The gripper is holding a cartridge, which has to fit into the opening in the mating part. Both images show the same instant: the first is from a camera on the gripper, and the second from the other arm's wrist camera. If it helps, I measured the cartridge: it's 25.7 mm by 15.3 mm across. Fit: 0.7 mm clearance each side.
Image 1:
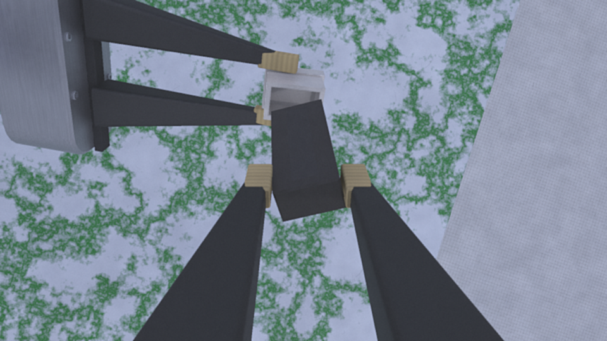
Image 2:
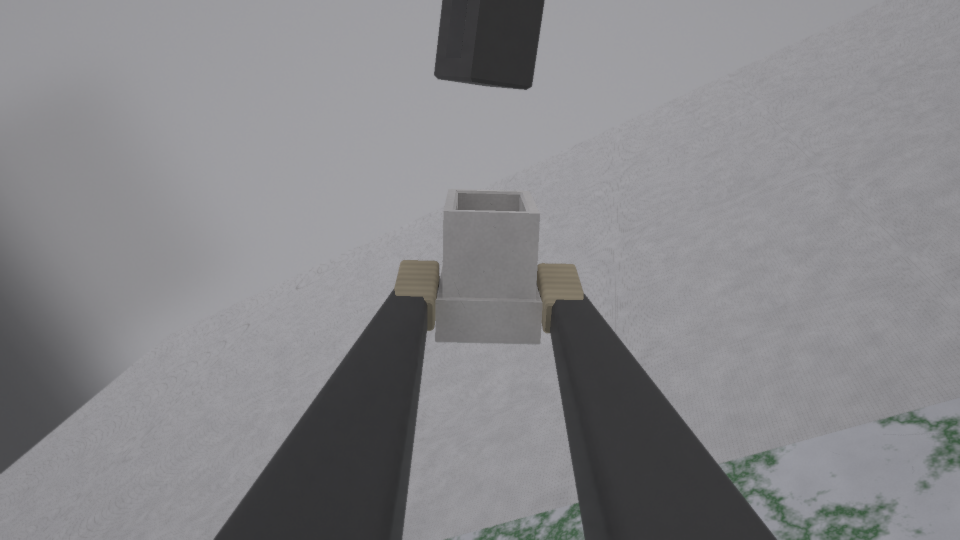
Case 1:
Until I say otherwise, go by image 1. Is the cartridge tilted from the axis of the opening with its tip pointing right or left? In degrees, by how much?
0 deg
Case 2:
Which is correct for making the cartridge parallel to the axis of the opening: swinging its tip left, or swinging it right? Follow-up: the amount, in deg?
0 deg
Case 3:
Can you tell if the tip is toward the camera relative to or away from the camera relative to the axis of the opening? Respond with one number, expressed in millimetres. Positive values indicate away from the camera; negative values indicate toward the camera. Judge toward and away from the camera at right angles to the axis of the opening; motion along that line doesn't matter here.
-2.9
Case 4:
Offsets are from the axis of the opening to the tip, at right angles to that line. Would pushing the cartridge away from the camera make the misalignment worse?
No
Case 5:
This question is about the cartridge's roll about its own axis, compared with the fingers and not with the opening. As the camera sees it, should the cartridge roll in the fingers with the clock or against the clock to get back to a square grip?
with the clock
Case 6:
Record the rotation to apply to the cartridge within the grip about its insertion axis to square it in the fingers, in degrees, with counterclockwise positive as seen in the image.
-14°
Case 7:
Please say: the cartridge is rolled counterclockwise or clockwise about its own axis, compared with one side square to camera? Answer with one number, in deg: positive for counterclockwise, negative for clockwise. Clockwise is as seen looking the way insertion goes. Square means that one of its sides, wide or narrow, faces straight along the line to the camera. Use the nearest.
+7
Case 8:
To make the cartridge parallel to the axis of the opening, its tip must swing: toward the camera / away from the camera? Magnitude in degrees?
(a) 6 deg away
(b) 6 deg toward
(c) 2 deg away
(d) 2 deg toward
a
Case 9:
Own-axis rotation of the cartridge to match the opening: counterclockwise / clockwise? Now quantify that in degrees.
Clockwise, 22 deg
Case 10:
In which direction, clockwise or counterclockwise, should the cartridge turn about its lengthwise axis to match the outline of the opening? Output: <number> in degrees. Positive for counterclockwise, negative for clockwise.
-22
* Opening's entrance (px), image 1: (294, 104)
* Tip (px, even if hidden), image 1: (299, 117)
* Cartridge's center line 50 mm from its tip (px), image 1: (307, 175)
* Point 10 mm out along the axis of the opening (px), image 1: (294, 110)
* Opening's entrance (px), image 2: (490, 200)
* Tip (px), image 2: (479, 84)
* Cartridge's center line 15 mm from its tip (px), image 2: (488, 19)
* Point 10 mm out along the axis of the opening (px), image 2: (491, 159)
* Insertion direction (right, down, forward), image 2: [-0.03, 0.96, 0.27]
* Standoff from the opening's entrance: 27.9 mm
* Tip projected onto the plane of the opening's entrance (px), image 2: (477, 198)
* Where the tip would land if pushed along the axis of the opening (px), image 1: (297, 99)
